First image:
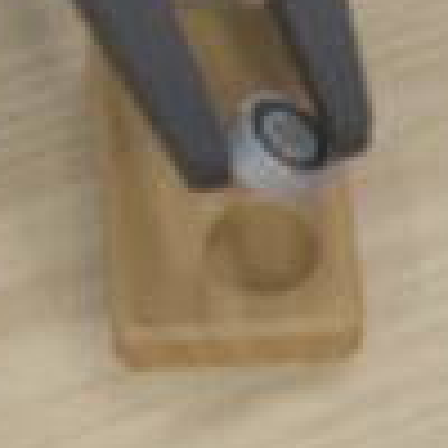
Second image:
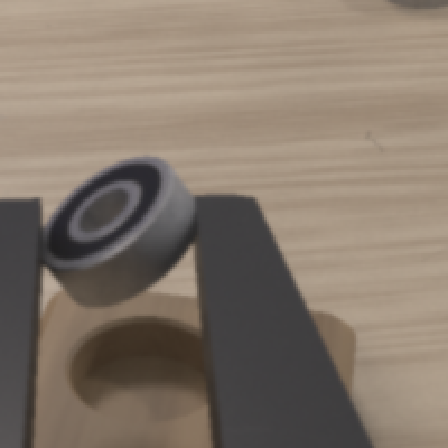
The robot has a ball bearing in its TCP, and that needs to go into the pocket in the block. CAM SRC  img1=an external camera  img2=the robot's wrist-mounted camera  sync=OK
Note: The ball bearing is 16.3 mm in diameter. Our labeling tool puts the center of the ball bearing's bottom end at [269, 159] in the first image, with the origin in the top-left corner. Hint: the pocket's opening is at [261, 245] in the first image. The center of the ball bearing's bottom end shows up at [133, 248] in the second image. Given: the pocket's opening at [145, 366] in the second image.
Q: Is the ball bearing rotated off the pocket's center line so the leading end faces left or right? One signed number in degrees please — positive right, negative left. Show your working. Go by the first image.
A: Leading end at [269, 159]
10 mm back along its center line: [306, 116]
If it were straight, that would be at [271, 117]
The difference has a component of 34.7 px right
At about 7.0 px/mm, that's 34.7 / 7.0 = 5.0 mm
Its upper end leans asin(5.0 / 10) = 30° that way, so its leading end points left
Final answer: -30

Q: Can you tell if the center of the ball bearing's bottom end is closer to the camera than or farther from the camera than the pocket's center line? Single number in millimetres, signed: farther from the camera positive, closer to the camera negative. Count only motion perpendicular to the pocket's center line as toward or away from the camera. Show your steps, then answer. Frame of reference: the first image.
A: The first image: leading end at [269, 159], pocket at [261, 245]
The second image: leading end at [133, 248], pocket at [145, 366]
Let g be the gap along the axis, d the offset away from the first image's camera, and s the offset to the right in the first image
s ≈ 0.3 mm
In the first image it looks 12.5 mm out along the axis: 0.58 g + 0.81 d = 12.5
In the second image it looks 12.0 mm out along the axis: 0.76 g - 0.62 d + 0.22 s = 12.0
Solving: g = 17.9 mm, d = 2.6 mm
Final answer: +2.6

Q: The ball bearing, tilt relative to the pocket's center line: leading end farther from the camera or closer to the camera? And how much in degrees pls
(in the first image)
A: closer, 12 deg

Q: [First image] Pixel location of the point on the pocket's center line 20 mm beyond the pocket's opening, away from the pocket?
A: [266, 164]

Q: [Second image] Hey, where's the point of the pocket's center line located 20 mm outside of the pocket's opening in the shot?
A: [144, 218]

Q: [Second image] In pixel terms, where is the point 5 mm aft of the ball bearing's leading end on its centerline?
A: [106, 214]

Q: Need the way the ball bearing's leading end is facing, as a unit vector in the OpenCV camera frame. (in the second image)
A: [0.53, 0.72, 0.45]

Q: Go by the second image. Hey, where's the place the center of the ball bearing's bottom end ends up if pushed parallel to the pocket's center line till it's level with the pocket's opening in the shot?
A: [134, 380]

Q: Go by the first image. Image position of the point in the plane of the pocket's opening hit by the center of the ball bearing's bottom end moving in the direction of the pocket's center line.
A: [264, 231]

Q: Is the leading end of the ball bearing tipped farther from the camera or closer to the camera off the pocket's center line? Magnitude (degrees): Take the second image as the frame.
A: 0 deg
